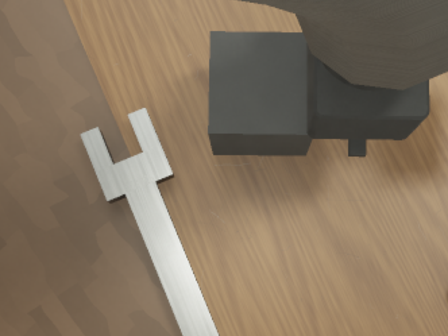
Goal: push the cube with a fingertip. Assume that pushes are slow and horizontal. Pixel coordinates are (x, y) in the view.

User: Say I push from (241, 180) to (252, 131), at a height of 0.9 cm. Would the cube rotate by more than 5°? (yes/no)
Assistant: no
